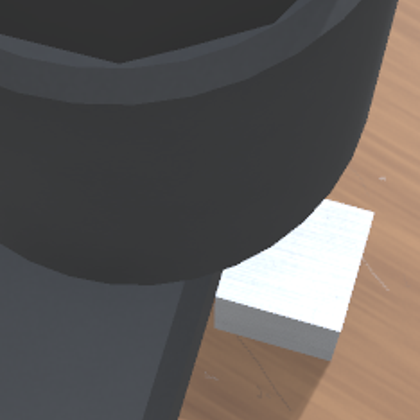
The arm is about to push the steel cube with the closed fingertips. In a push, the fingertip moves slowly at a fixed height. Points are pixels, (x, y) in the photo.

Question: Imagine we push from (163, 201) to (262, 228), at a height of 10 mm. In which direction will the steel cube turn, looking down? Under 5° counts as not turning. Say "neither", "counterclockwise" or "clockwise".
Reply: clockwise
